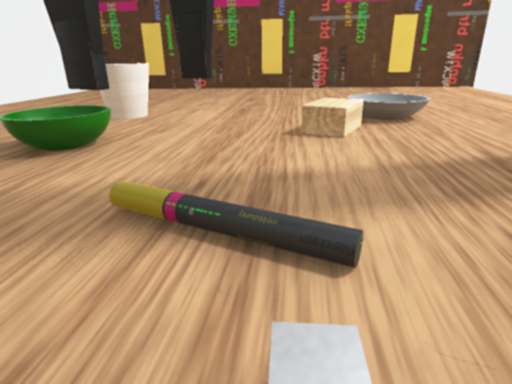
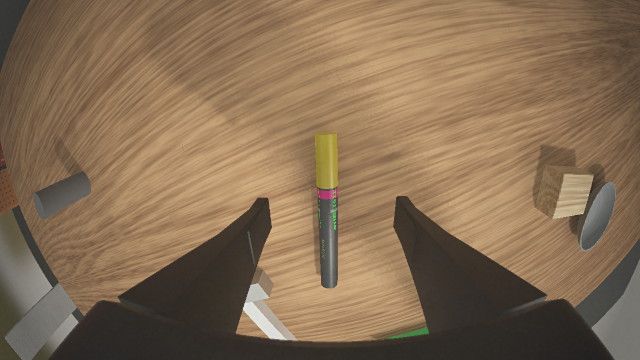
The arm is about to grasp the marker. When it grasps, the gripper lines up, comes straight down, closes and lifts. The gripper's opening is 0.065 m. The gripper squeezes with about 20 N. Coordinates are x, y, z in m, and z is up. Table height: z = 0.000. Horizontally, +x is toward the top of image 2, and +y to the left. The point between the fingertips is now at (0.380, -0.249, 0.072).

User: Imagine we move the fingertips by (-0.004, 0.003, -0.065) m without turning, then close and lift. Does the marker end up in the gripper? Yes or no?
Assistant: Yes
